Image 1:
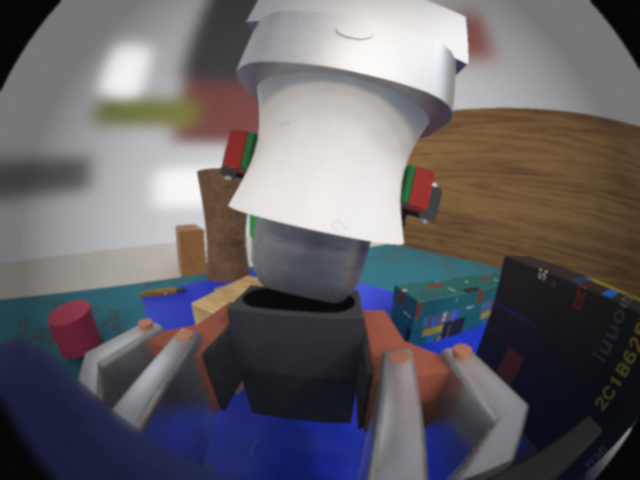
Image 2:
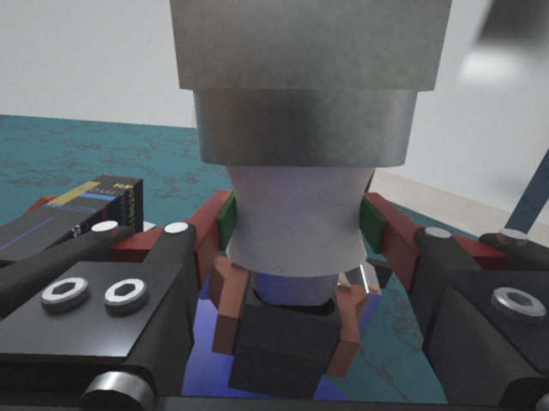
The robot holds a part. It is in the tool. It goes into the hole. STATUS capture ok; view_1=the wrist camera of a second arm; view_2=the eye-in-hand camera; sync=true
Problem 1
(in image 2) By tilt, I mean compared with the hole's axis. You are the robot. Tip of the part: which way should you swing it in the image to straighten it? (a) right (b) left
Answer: b
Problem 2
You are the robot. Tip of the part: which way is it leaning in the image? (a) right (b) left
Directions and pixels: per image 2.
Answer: a
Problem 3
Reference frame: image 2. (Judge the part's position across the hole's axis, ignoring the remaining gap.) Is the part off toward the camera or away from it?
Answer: toward
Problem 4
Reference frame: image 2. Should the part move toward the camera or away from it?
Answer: away
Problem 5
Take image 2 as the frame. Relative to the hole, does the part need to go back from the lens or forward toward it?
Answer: Back from the lens, 2.3 mm.
